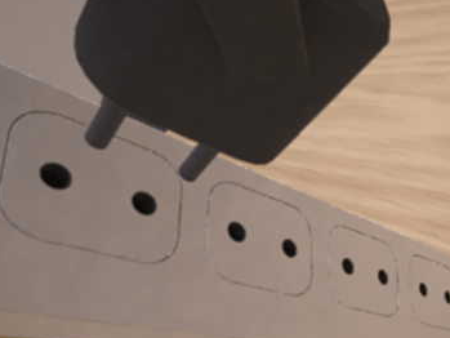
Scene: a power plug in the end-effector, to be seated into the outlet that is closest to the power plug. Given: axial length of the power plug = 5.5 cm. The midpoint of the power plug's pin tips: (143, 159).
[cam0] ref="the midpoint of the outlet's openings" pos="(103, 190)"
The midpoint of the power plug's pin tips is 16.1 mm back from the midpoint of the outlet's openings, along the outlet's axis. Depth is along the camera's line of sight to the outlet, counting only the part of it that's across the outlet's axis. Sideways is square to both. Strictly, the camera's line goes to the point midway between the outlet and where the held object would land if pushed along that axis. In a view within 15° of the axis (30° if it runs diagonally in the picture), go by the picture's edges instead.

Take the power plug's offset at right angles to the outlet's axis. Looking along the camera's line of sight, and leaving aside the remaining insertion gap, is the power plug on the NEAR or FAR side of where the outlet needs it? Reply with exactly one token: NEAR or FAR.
FAR
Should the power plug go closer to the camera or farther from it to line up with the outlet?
Closer
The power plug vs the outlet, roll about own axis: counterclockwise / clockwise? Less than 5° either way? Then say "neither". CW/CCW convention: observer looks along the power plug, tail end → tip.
neither
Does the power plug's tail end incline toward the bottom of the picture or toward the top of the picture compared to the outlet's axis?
Up
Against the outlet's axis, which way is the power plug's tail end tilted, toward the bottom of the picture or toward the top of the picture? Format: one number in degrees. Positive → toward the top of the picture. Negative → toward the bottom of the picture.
7.0
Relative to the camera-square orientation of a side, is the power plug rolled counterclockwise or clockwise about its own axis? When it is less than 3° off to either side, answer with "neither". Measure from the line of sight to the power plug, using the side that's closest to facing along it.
Counterclockwise
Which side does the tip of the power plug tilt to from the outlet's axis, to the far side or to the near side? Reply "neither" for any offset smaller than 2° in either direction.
Near side
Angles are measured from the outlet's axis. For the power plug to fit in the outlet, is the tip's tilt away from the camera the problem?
No
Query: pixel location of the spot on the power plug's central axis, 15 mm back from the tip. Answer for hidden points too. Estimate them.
(177, 113)
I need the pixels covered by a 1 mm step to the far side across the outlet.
3.8
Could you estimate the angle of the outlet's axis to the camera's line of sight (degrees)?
30.8°
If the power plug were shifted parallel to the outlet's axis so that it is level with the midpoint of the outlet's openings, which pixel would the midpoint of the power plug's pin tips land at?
(114, 188)
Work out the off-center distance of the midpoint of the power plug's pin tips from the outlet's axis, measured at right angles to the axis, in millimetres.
2.7 mm
